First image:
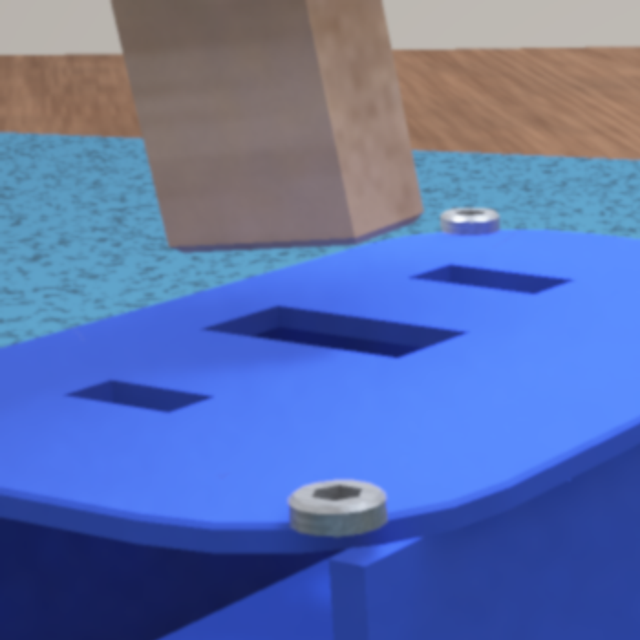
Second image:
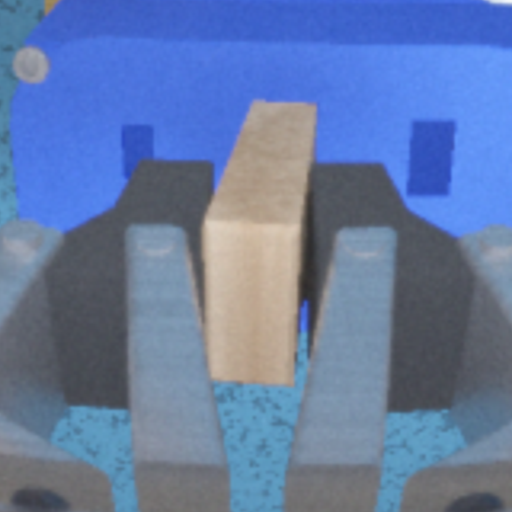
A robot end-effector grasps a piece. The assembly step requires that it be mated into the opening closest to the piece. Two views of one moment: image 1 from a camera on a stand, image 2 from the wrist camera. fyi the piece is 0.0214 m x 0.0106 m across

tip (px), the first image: (298, 238)
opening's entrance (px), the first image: (335, 330)
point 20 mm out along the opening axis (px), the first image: (322, 114)
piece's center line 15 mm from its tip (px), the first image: (262, 75)
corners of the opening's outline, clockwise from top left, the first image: (199, 329), (277, 305), (470, 332), (398, 358)
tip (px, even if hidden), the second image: (283, 161)
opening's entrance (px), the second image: (284, 158)
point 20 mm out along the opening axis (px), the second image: (281, 214)
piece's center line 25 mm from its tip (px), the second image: (271, 217)
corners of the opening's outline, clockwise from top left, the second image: (252, 101), (318, 102), (314, 212), (251, 210)
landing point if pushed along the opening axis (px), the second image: (284, 140)
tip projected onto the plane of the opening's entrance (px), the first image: (303, 326)
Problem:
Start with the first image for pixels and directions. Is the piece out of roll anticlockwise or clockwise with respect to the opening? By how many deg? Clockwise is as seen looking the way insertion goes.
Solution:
0 deg
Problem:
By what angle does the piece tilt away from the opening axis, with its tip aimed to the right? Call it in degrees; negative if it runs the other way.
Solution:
8
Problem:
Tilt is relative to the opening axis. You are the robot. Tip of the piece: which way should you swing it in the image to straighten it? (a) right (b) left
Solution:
b
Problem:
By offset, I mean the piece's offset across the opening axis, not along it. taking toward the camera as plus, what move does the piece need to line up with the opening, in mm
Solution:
+2.2 mm
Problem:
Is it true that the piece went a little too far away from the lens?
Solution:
Yes
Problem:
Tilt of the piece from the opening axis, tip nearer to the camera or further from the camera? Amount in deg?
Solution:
3 deg nearer
